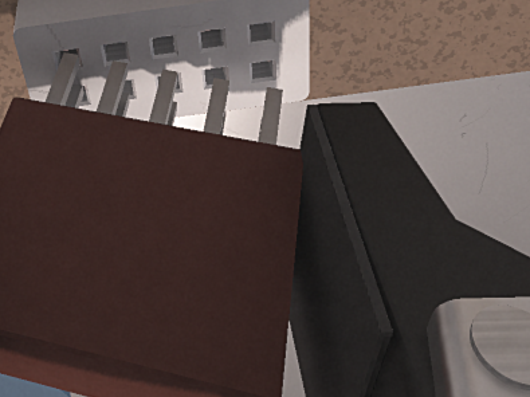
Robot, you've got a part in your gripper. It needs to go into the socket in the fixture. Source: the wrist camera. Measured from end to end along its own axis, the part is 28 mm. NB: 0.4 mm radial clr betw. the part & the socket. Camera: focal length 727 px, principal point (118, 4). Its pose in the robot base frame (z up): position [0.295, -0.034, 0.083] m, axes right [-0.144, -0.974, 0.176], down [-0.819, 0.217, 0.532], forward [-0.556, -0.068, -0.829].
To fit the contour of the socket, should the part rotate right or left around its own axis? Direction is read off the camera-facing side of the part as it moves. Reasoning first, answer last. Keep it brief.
Across its leading end, its midline runs from (67, 72) to (279, 109)
Matched to the socket, that would run from (69, 80) to (279, 101)
So it's rolled about 7° right
Final answer: Left

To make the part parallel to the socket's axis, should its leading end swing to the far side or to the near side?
Far side

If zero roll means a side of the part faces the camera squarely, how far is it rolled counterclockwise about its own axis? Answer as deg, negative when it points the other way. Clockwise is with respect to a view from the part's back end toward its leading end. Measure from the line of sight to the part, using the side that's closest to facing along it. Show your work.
Across its leading end, its midline runs from (67, 72) to (279, 109)
Square to the camera, that would run from (66, 63) to (276, 118)
So it's rolled about 8° counterclockwise
Final answer: 8

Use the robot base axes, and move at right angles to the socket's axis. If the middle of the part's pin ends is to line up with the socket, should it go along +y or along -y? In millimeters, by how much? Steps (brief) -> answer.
Move right ≈ 0.0 mm, along [0.00, -0.99, 0.14]
Move to the far side ≈ 0.0 mm, along [-1.00, 0.00, 0.00]
y: 0.0 × -0.99 + 0.0 × 0.0 = 0.0 mm
Final answer: 0.0 mm

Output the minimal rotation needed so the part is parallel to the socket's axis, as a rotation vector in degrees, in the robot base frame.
[18, 11, -2]

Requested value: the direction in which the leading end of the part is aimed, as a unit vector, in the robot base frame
[0.19, -0.44, -0.88]

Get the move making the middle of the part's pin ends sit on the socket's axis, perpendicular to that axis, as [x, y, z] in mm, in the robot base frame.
[0.0, 0.0, 0.0]

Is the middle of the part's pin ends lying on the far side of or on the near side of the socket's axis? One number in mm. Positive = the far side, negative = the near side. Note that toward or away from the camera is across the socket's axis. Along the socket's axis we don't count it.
0.0

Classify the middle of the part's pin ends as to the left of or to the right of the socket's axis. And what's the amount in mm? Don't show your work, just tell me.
0.0 mm

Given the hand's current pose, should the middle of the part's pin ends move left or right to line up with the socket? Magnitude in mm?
0.0 mm

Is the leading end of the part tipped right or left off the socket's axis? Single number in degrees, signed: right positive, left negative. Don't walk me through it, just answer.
18

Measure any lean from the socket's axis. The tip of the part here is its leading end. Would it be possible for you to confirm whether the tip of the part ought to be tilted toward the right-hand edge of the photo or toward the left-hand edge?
It ought to be tilted toward the left-hand edge.
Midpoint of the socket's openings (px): (166, 66)
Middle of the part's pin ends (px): (170, 90)
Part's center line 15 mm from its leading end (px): (136, 225)
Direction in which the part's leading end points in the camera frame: [0.25, -0.72, 0.65]
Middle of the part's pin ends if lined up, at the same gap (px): (170, 90)
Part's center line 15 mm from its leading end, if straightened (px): (186, 207)
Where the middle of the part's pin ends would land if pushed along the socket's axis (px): (166, 65)
